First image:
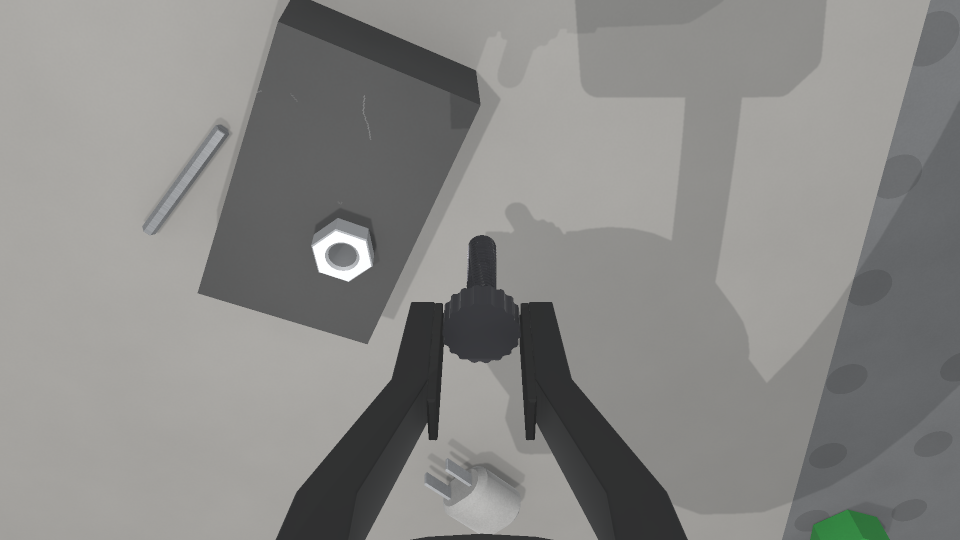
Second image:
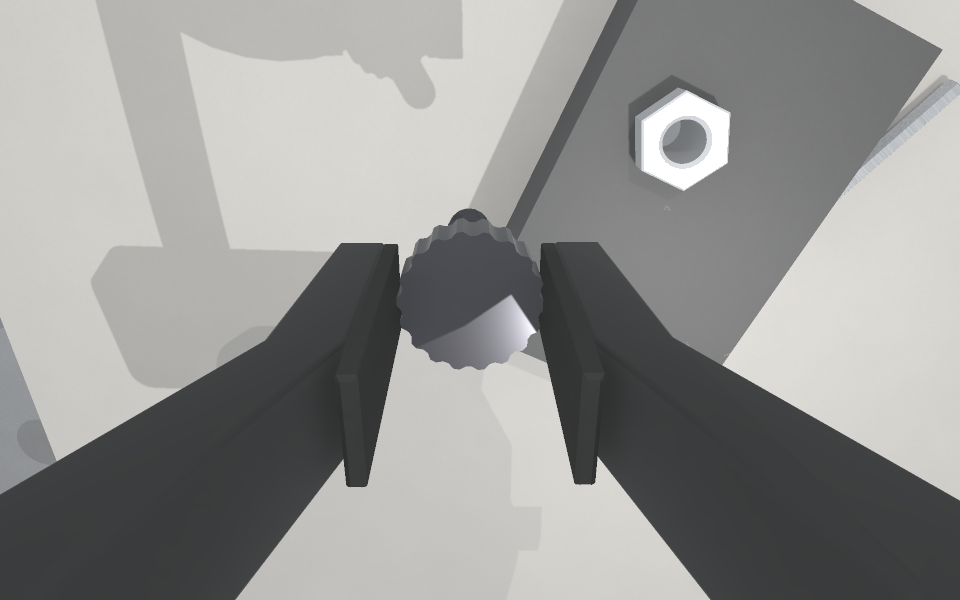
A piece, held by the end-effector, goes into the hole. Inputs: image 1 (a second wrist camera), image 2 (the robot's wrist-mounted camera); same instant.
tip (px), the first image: (482, 246)
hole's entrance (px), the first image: (342, 256)
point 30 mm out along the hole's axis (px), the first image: (331, 317)
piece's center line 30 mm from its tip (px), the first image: (481, 314)
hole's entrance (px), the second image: (685, 142)
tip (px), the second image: (469, 229)
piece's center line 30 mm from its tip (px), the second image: (470, 284)
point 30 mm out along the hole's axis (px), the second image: (736, 174)
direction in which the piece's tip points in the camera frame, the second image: [-0.02, -0.36, 0.93]
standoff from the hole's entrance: 17 mm
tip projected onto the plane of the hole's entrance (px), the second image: (473, 206)
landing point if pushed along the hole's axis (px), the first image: (479, 215)
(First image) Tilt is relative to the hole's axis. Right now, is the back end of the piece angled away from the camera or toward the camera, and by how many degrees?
Away from the camera, 2.1 degrees
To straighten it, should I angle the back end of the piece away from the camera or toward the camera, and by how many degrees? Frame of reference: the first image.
Toward the camera, 2.1 degrees
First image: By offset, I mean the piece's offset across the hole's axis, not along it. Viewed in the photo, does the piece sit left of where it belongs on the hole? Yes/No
No
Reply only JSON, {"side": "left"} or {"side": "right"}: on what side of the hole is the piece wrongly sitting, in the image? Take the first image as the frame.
{"side": "right"}
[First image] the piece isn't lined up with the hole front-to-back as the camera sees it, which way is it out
forward, toward the camera
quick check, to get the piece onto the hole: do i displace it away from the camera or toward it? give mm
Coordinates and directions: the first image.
away from the camera, 17 mm
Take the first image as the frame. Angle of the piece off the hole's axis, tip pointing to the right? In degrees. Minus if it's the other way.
+3.1
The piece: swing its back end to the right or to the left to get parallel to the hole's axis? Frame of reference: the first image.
right
